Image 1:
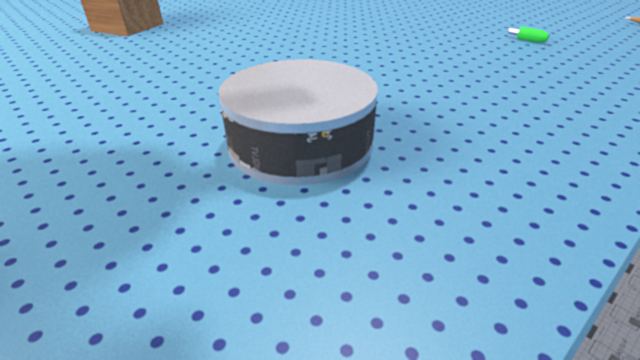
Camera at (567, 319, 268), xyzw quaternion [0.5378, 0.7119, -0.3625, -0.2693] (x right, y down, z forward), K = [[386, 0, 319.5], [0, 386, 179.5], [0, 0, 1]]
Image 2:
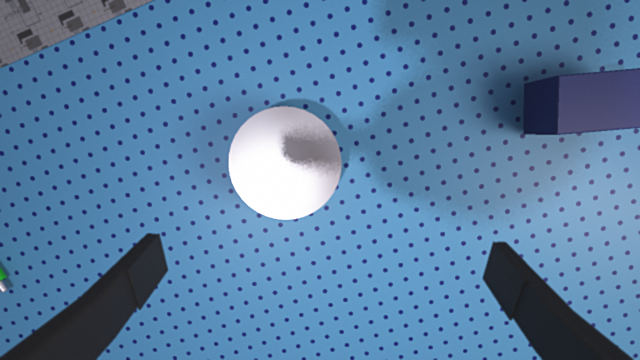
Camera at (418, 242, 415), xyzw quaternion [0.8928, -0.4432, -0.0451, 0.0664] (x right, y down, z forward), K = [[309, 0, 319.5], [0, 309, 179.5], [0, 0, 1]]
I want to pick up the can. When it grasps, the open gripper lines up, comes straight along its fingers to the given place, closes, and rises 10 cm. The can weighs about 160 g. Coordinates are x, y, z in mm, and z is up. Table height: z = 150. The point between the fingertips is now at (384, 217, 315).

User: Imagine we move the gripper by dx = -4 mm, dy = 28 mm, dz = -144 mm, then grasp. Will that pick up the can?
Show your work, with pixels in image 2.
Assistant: Open fingertips: (225, 165) and (363, 168)
Their height above the table: 21 mm
Way in: clear.
The fingers overlap it by 16 mm from their tips.
Width at the pads: 84 mm
Once gripped, the pads press on it head-on.
Weight: about 160 g
Center of mass: (287, 162)
The pads can hold that.
Answer: Yes.

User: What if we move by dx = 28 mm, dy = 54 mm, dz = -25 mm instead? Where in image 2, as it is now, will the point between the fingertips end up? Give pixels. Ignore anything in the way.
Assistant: (259, 98)

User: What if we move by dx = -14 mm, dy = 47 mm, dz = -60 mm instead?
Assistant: (237, 179)

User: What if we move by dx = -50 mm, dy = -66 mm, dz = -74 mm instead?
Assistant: (361, 330)

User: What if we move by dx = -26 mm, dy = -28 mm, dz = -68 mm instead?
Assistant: (336, 270)
